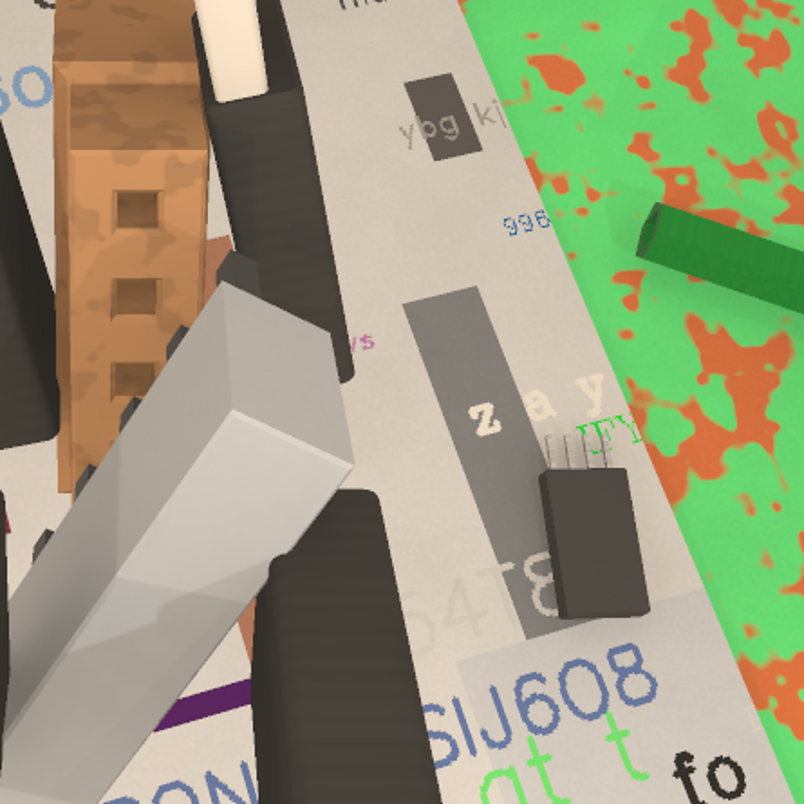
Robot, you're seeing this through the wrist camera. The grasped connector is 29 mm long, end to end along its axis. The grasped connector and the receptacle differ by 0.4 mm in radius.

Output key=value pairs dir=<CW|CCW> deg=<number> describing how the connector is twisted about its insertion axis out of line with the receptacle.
dir=CW deg=28

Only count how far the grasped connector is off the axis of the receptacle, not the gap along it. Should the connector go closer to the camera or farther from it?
Closer

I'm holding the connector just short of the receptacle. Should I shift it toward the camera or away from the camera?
I should shift it toward the camera.

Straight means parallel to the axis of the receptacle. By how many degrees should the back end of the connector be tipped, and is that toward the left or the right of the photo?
2°, toward the right.

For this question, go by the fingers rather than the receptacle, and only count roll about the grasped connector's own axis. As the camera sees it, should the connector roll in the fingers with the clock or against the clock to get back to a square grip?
against the clock

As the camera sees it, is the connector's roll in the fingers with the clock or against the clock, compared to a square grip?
with the clock
